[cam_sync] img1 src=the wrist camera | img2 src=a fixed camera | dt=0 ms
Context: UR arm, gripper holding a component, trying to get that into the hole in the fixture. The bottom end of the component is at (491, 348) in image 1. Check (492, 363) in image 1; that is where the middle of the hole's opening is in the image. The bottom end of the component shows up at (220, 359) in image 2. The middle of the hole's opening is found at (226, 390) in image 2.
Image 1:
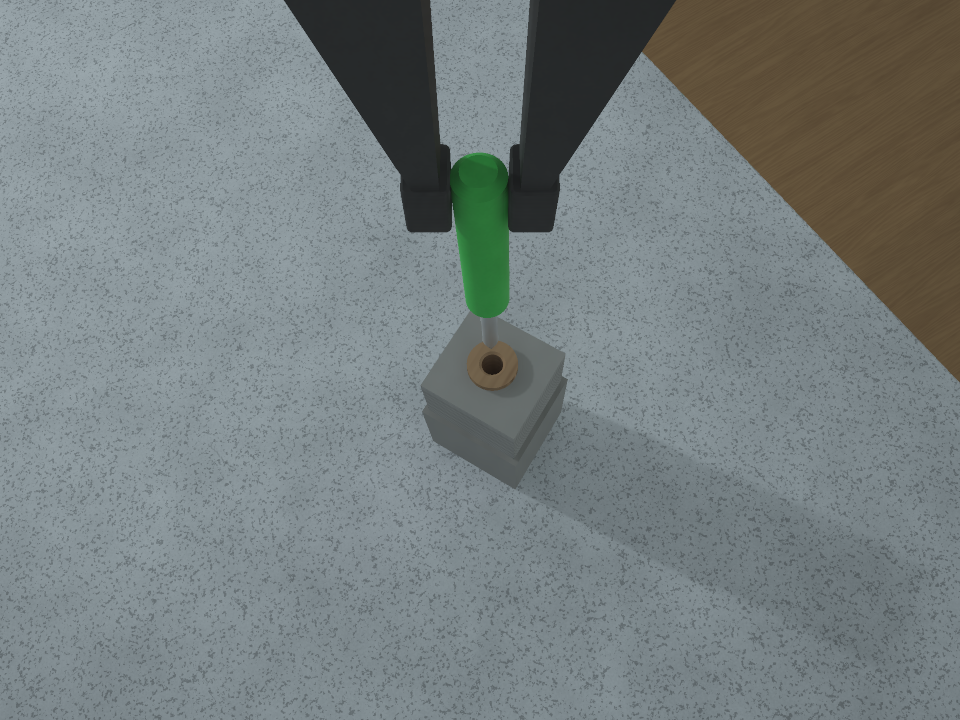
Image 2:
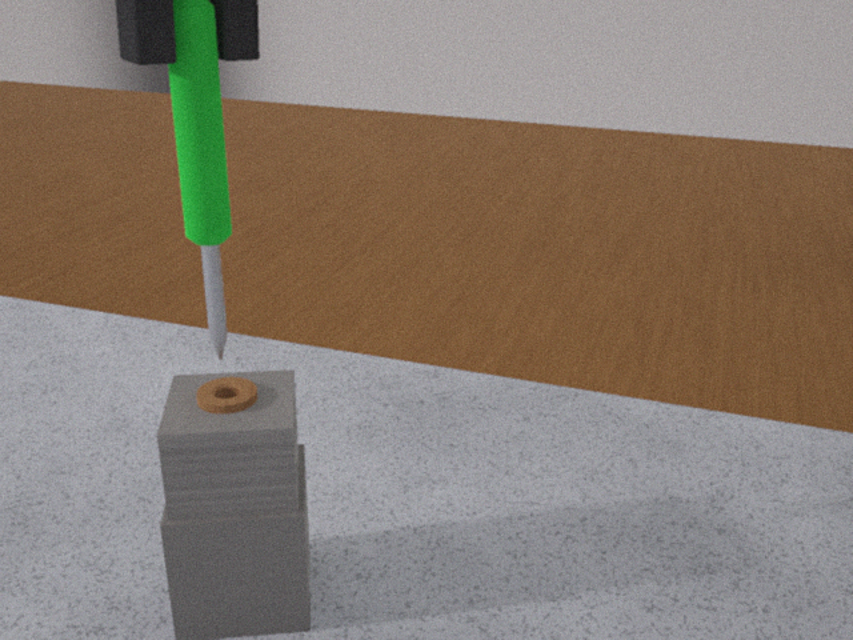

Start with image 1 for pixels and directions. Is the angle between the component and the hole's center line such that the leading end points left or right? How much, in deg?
0.0°
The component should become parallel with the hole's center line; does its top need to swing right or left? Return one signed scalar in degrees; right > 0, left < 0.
0.0
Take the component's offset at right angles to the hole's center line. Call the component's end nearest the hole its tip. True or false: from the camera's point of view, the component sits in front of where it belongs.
False
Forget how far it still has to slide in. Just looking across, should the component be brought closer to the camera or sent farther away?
closer
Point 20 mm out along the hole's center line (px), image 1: (490, 340)
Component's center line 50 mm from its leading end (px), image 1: (485, 273)
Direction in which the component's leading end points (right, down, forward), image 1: [0.04, 0.35, 0.93]
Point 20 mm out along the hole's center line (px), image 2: (220, 324)
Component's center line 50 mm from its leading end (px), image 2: (204, 180)
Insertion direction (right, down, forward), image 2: [-0.01, 0.91, 0.41]
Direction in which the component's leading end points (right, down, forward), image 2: [-0.01, 0.91, 0.41]
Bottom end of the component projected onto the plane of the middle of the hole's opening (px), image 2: (223, 388)
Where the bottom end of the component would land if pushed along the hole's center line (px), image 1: (491, 358)
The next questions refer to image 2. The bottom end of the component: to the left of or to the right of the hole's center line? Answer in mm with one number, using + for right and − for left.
-0.9
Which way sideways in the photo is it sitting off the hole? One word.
left
